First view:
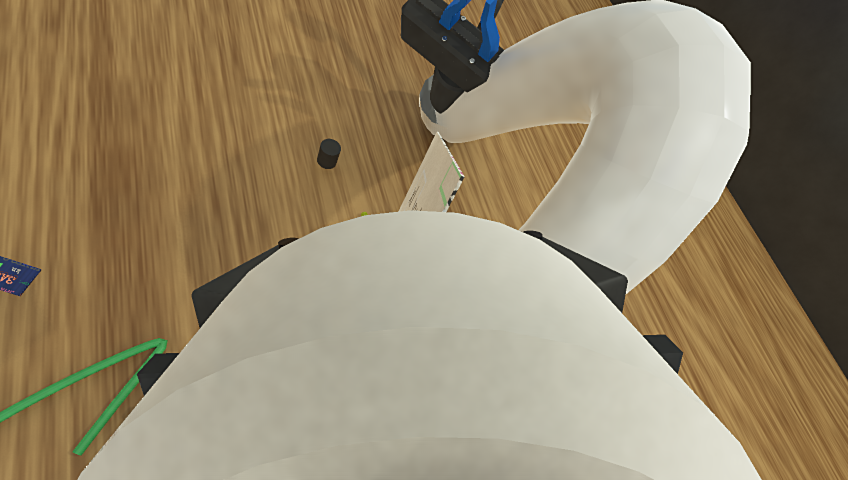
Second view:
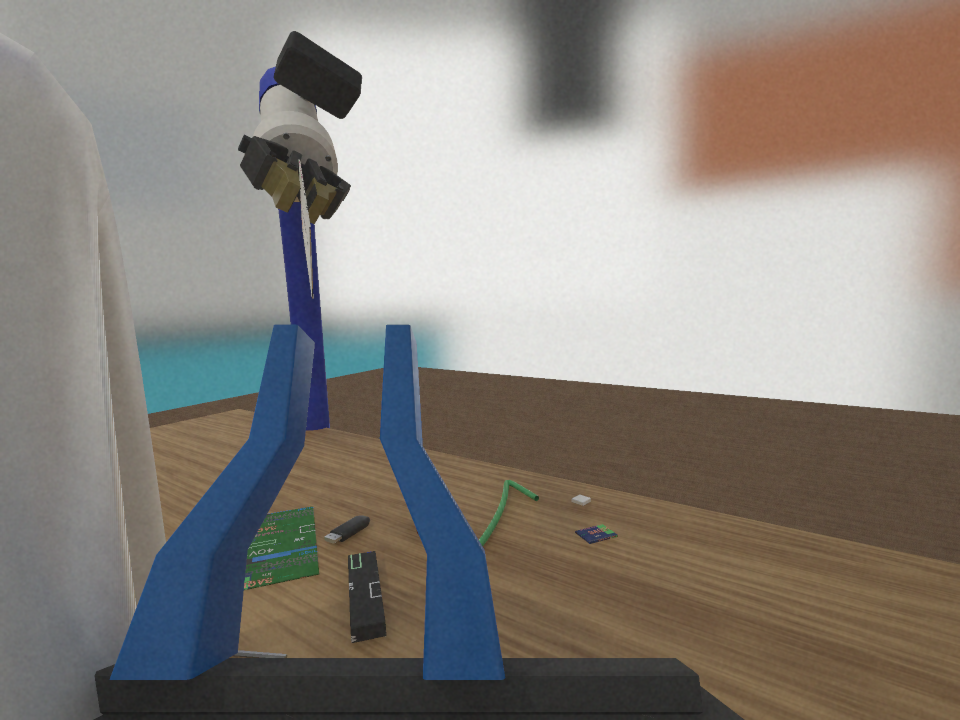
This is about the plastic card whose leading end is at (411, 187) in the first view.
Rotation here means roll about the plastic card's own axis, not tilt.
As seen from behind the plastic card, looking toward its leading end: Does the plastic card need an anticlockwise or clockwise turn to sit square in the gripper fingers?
Anticlockwise
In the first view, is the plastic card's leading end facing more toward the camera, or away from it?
Away
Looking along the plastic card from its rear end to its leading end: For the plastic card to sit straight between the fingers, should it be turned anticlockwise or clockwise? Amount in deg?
27° anticlockwise
